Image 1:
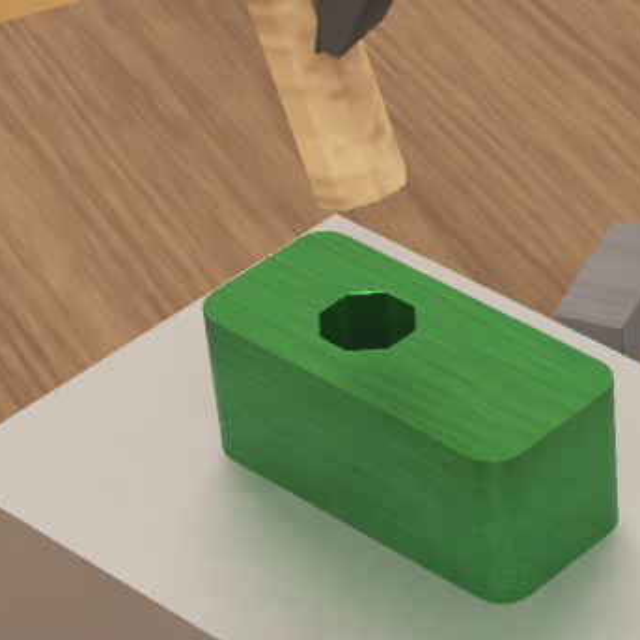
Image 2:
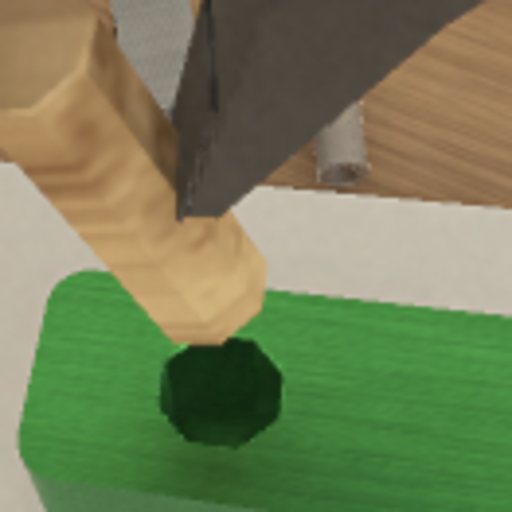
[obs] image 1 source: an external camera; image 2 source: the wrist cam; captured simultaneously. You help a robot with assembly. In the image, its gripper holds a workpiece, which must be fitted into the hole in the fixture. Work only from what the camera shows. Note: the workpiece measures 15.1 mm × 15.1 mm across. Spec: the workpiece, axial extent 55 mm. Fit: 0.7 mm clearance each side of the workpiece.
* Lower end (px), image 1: (363, 191)
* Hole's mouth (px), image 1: (366, 320)
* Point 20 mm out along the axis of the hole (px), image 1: (357, 224)
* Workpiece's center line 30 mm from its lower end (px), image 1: (307, 28)
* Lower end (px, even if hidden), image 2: (208, 290)
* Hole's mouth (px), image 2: (220, 389)
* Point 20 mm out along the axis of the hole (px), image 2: (214, 329)
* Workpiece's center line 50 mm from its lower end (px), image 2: (39, 74)
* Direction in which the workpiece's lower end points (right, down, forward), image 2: [0.46, 0.39, 0.80]
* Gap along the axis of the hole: 24.5 mm
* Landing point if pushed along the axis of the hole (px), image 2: (215, 367)
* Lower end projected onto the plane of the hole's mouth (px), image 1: (375, 308)

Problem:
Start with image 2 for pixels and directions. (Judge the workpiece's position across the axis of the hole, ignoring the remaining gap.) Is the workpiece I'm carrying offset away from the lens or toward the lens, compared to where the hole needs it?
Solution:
It's offset away from the lens.

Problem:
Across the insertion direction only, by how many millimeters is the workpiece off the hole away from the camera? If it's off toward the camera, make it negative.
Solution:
+3.5 mm

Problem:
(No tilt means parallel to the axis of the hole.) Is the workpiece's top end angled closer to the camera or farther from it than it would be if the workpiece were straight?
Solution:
It's angled farther from the camera.

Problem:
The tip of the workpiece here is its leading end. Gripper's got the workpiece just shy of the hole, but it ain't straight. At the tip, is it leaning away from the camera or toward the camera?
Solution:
Toward

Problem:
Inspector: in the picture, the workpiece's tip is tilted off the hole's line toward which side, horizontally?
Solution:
Right

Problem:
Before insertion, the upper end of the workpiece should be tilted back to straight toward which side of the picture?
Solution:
Right

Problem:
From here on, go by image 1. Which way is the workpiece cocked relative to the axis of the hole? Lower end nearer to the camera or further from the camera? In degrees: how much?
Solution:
Nearer, 11°

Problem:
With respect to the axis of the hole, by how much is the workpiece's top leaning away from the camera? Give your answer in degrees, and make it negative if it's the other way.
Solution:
11
